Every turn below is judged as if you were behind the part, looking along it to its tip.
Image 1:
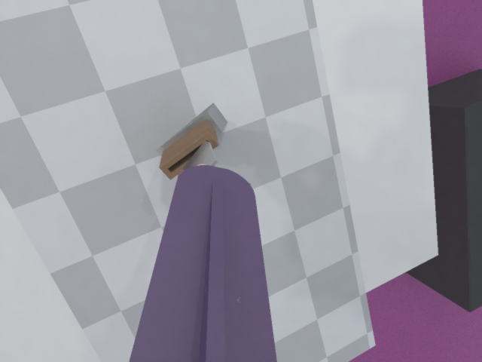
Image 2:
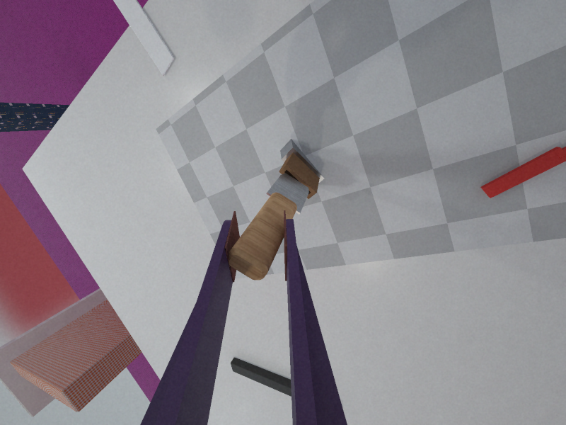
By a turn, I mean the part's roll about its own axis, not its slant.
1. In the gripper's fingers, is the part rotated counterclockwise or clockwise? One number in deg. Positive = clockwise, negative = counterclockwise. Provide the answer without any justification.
28
